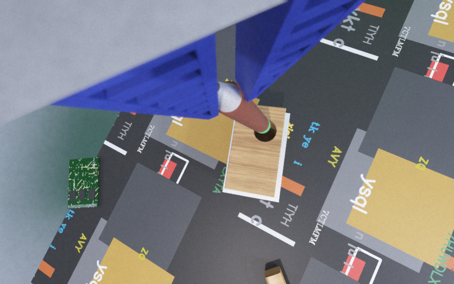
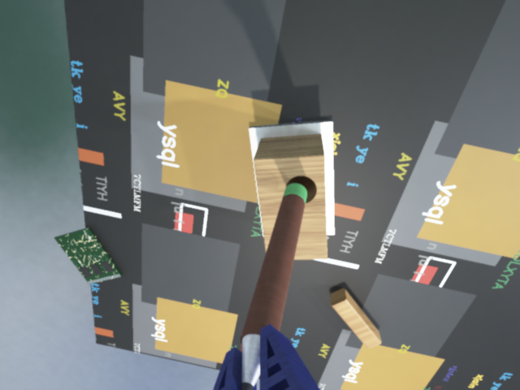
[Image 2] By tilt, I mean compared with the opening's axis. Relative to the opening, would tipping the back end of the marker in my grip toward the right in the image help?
Yes

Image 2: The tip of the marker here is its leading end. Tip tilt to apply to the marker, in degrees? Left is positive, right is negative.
+7°

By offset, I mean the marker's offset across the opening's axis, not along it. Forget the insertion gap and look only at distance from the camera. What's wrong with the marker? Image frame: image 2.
Too close to the camera.

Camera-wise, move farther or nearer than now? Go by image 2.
Farther

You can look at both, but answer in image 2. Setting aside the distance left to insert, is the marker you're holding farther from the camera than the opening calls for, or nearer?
Nearer

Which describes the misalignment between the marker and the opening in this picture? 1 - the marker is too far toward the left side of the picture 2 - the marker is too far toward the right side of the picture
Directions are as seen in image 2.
1

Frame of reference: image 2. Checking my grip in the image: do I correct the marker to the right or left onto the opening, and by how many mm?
Right, 3.2 mm

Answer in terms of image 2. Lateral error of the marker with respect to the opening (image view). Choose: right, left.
Left

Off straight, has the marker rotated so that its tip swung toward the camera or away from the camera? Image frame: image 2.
Toward the camera

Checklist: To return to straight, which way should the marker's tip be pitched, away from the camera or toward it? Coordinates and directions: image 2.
The tip should be pitched 8° away from the camera.

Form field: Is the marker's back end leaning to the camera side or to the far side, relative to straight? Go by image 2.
The back end leans 8° to the far side.
